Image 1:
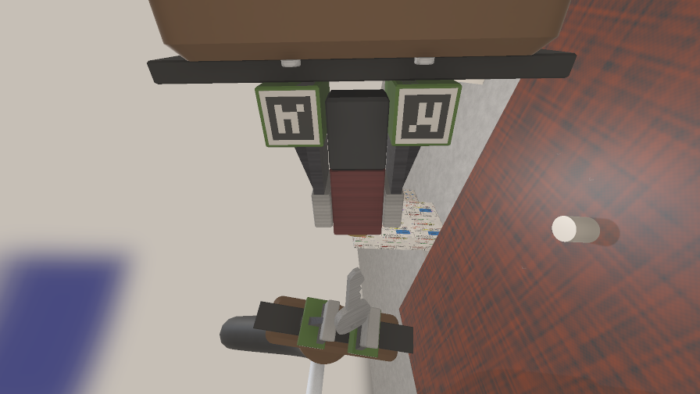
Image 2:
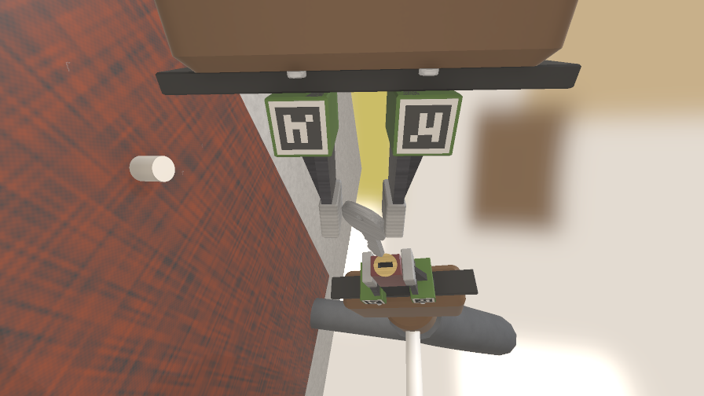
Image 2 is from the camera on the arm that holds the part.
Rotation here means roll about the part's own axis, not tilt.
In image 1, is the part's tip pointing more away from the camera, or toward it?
toward

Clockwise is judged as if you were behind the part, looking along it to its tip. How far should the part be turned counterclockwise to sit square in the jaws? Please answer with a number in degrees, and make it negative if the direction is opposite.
32

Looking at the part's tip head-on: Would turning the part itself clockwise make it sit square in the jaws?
yes

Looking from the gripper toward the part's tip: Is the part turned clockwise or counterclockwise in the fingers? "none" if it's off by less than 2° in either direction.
clockwise
